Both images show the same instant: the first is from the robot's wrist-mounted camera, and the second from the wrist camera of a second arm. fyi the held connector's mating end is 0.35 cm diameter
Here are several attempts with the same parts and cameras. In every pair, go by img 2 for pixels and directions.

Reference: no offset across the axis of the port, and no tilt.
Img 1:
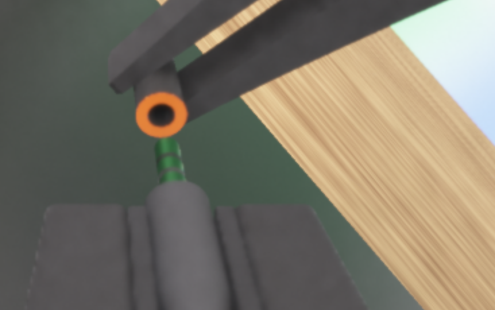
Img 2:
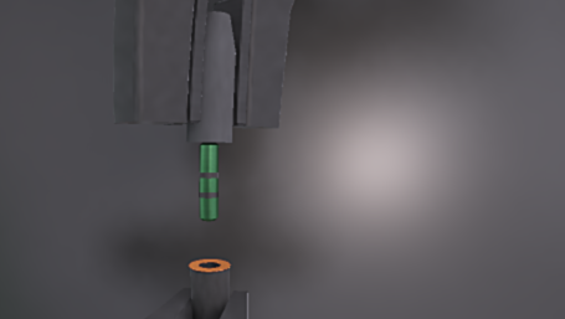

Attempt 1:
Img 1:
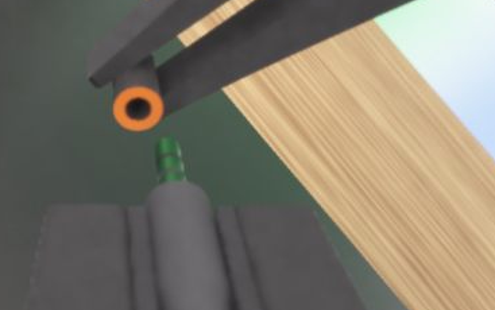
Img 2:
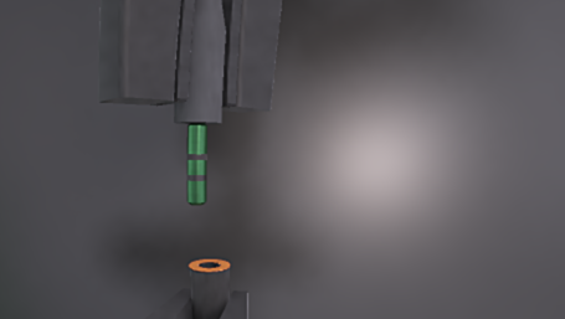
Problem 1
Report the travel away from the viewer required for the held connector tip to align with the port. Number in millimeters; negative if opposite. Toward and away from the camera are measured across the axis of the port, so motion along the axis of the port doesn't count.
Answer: 2.6
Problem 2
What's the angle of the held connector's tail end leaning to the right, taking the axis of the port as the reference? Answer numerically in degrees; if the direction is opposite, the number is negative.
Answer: 0
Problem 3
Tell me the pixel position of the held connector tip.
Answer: (196, 204)
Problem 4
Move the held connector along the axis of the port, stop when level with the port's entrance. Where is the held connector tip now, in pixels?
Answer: (198, 269)
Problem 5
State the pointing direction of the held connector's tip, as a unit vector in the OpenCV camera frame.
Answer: [-0.03, 0.99, 0.13]

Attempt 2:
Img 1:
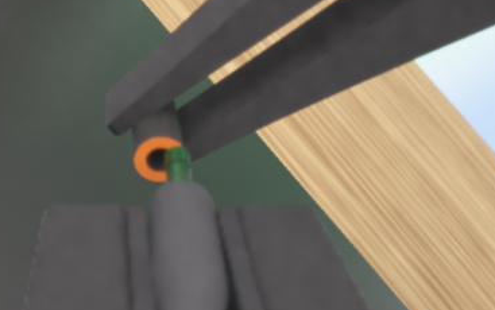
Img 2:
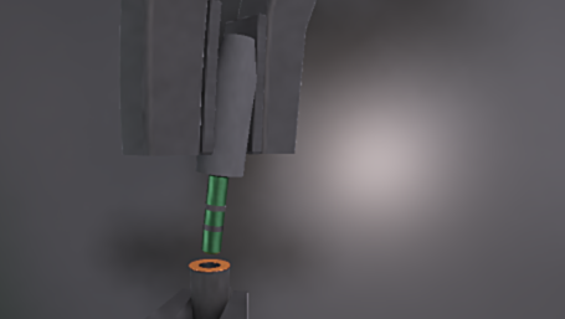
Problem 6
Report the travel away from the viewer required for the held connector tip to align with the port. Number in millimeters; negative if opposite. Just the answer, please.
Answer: 3.6
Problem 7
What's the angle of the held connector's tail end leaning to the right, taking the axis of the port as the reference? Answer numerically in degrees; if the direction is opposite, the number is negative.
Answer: 6
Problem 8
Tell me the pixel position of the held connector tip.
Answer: (210, 252)
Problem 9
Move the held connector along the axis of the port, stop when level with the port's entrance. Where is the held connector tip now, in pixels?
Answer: (211, 271)
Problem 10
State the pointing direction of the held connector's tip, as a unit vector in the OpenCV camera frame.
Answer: [-0.14, 0.98, 0.13]

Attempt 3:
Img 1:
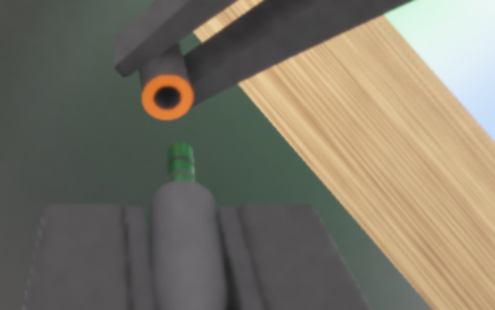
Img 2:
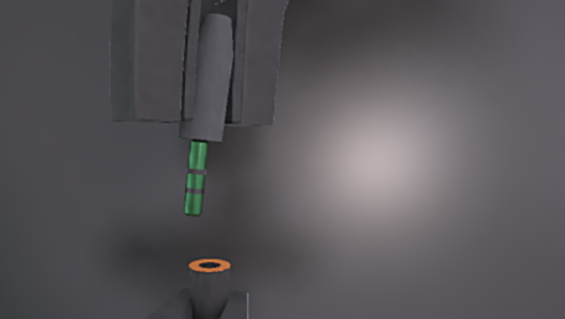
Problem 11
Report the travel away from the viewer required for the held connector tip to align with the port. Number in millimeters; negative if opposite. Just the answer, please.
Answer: -2.1
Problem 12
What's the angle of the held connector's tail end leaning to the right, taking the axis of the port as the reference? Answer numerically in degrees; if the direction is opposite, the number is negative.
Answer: 5
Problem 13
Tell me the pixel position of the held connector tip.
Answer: (192, 215)
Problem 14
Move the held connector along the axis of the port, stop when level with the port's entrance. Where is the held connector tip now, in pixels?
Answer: (193, 262)
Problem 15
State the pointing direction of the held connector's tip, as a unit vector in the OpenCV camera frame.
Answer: [-0.12, 0.99, 0.09]

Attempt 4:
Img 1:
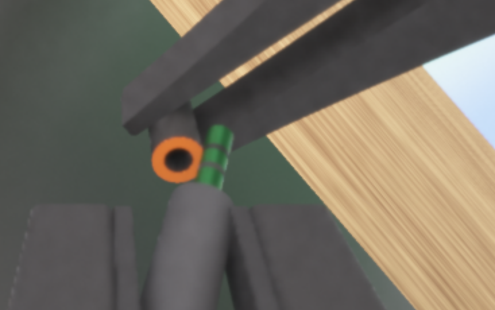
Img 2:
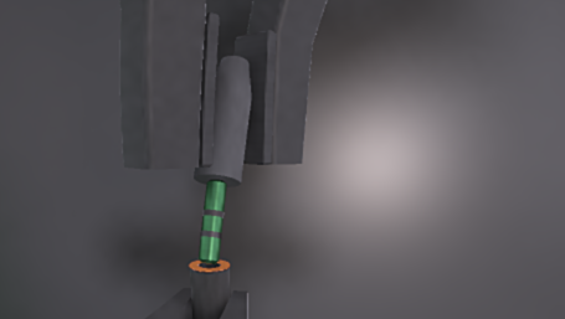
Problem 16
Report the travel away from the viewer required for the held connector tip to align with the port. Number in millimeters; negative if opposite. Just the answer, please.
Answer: 8.3
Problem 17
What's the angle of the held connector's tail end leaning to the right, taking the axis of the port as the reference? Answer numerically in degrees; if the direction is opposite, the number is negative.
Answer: 7
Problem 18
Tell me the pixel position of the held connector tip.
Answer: (208, 263)
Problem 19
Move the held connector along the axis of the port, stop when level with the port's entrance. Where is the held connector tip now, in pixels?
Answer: (208, 279)
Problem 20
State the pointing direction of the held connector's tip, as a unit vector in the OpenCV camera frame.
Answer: [-0.06, 0.97, -0.22]

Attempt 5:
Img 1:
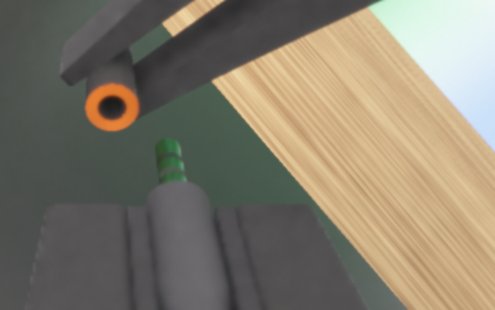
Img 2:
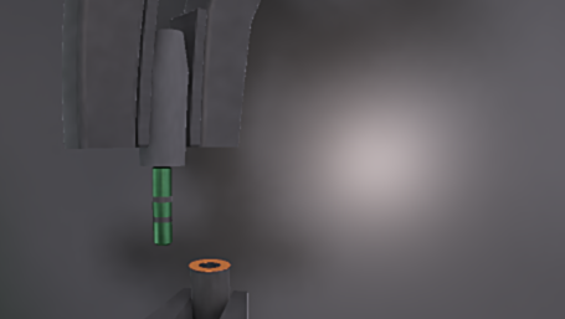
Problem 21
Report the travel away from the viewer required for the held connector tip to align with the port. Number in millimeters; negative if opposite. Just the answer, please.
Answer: 1.4
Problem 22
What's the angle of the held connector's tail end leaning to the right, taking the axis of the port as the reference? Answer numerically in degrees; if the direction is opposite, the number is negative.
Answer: 0
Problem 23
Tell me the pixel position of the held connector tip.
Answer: (163, 244)
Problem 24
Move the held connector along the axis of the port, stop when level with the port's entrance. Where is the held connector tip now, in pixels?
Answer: (164, 268)
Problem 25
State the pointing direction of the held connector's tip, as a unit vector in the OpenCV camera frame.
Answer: [-0.04, 0.99, 0.13]
